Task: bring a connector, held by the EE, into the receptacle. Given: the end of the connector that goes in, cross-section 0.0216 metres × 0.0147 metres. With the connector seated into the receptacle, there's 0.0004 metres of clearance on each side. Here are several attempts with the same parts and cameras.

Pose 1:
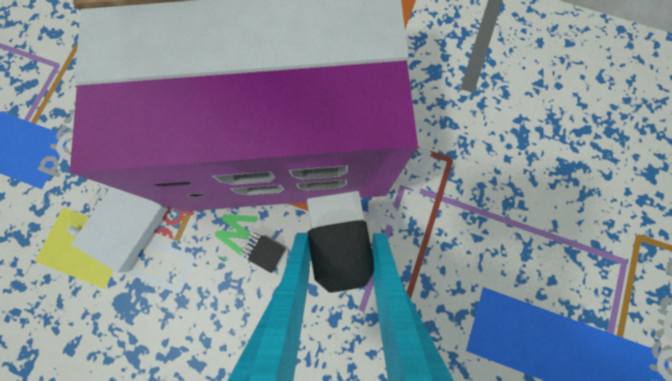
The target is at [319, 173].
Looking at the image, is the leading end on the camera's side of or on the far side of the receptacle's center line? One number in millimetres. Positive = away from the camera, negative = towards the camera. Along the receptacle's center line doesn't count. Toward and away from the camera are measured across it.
7.6

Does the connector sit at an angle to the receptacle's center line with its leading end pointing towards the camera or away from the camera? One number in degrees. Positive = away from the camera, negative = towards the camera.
0
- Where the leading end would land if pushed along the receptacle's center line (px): [330, 176]

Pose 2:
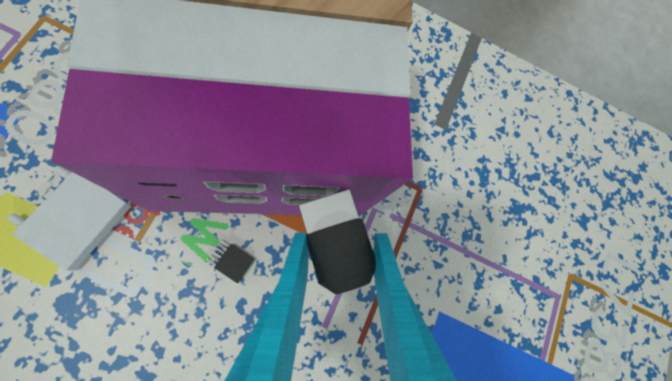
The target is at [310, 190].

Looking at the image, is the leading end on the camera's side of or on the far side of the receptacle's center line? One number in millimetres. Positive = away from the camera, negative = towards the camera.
2.3

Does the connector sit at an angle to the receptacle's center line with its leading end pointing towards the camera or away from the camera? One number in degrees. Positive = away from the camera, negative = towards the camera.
-2
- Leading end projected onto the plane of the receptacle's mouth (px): [324, 192]
